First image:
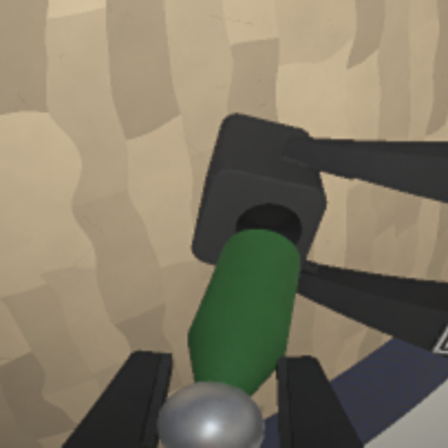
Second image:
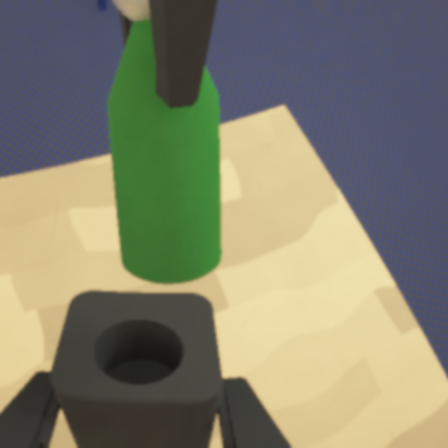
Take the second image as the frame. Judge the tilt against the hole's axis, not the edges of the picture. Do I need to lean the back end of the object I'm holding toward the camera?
Yes.
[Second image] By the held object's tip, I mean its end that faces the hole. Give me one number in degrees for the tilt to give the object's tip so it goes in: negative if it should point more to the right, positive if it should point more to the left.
+2.5°
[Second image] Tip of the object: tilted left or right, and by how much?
Right by 2.5°
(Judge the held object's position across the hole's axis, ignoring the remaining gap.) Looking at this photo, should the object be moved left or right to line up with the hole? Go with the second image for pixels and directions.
It should be moved left.
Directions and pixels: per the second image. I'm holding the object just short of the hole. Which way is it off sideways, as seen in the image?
Right.
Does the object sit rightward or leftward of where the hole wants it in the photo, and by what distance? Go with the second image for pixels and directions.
Rightward, 8 mm
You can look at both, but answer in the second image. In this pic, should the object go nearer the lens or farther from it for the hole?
Nearer
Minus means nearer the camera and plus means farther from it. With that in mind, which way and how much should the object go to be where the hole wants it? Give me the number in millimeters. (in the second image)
-5 mm
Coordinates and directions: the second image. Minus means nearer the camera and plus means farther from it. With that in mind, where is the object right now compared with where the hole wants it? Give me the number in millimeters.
+5 mm
